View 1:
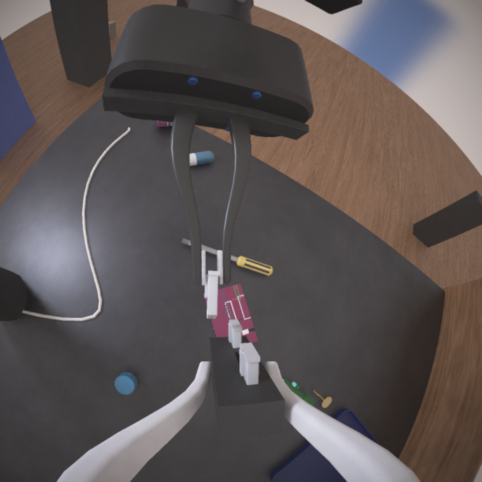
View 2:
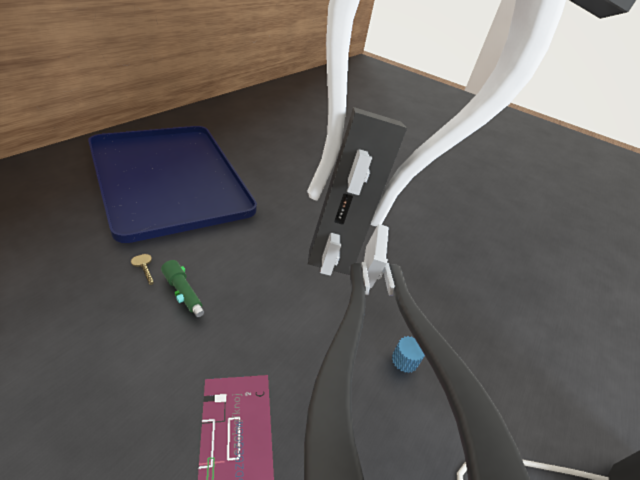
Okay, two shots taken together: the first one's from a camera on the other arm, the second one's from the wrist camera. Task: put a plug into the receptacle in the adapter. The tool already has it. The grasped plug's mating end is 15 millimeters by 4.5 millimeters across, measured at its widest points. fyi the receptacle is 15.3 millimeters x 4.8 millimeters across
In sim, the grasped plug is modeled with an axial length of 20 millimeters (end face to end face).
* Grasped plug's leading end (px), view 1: (211,317)
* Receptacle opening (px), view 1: (241,357)
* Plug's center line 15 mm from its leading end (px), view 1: (212,286)
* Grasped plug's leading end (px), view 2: (376,237)
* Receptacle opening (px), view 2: (343,209)
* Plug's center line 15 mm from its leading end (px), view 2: (373,263)
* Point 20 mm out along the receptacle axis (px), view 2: (344,227)
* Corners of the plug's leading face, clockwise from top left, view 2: (378,223), (388,226), (375,250), (365,246)
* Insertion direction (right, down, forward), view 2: [0.03, -0.45, 0.89]
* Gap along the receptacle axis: 21.7 mm
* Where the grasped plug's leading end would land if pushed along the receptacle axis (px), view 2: (372,216)
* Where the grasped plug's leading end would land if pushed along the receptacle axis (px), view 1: (213,358)
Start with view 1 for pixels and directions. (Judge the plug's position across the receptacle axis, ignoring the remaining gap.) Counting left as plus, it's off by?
13.9 mm
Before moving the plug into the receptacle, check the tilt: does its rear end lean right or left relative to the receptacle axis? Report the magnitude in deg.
Right, 2°
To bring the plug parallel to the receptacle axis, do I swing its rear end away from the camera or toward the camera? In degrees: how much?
Toward, 20°
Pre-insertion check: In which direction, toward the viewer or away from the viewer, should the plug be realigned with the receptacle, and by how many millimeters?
Away from the viewer, 1.6 mm
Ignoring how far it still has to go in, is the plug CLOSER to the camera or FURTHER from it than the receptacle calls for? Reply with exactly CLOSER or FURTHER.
CLOSER
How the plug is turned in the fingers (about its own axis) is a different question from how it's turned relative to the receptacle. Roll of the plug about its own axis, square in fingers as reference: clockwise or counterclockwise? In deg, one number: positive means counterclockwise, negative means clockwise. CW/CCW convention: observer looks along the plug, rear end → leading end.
-14
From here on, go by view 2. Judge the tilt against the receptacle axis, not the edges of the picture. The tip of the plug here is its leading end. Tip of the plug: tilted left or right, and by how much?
Right by 12°
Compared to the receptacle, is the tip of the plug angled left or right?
Right.
